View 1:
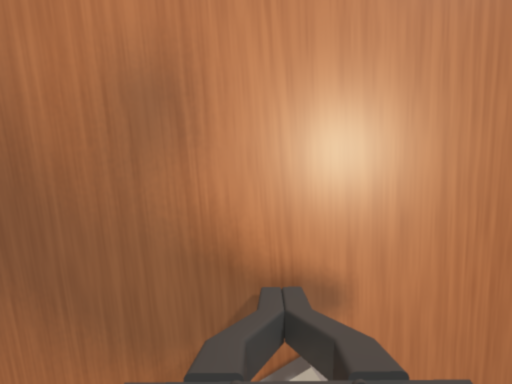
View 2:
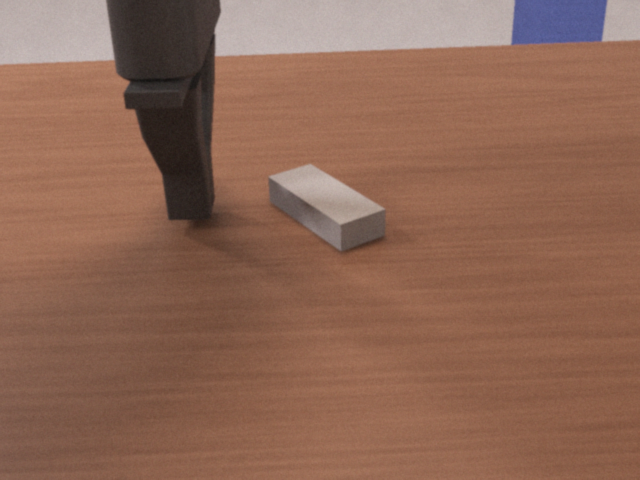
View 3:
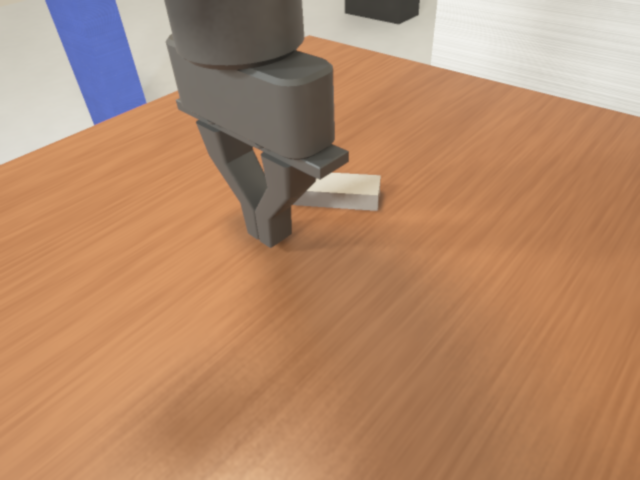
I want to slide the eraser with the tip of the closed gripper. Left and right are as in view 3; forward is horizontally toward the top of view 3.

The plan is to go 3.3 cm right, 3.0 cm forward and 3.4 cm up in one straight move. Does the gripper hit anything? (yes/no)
no
